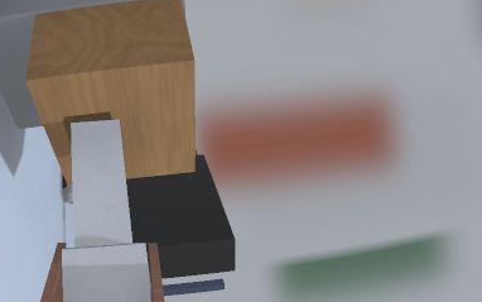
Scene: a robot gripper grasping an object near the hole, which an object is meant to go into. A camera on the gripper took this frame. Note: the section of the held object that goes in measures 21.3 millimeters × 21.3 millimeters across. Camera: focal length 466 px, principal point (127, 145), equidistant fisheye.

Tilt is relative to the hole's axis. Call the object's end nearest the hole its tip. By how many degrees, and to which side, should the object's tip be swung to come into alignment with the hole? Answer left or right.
3 degrees, right
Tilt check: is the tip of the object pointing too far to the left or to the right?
left
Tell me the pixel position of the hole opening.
(89, 129)
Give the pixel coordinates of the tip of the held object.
(96, 134)
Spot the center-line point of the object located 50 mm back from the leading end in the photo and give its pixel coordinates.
(103, 233)
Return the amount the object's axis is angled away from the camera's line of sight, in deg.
51 degrees
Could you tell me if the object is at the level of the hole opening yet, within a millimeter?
Yes
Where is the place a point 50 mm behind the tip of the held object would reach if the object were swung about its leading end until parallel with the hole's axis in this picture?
(97, 233)
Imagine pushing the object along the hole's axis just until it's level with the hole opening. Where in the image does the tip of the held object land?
(96, 133)
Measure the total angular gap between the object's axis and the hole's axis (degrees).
3 degrees
